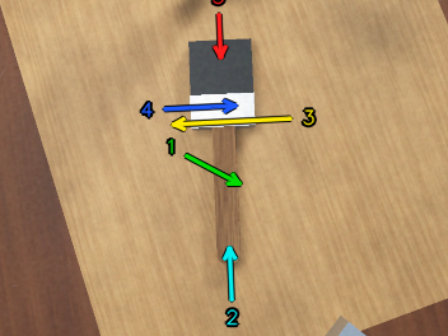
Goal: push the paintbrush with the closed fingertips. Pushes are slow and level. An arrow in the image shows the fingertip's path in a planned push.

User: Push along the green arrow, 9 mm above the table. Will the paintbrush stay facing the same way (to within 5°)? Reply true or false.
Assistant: false

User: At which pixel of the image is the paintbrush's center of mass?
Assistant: (223, 125)

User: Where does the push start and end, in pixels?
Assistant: From (186, 155) to (239, 183)
